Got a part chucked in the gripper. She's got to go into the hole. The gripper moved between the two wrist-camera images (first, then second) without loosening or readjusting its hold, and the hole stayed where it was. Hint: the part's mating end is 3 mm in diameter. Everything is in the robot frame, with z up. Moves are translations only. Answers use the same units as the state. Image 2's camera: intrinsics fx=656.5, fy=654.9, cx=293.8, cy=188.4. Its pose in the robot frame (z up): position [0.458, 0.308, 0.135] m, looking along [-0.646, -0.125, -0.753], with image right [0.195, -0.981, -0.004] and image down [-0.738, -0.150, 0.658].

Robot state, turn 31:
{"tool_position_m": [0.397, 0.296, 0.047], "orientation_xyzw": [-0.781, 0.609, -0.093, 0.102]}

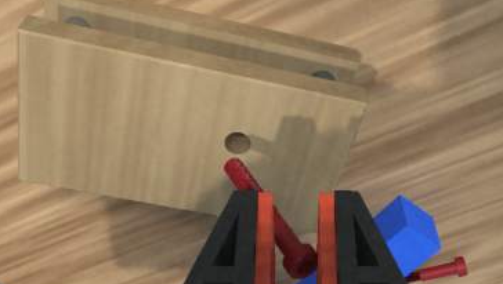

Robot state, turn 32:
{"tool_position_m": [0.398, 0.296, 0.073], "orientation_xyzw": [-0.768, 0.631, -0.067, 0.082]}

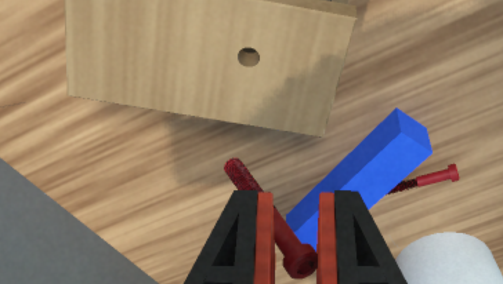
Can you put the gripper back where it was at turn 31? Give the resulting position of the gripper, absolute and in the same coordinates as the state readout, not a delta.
[0.397, 0.296, 0.047]

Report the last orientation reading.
[-0.768, 0.631, -0.067, 0.082]

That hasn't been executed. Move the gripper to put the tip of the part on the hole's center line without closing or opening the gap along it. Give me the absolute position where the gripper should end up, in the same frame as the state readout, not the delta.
[0.395, 0.295, 0.073]

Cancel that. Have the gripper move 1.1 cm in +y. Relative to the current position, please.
[0.000, 0.011, 0.000]
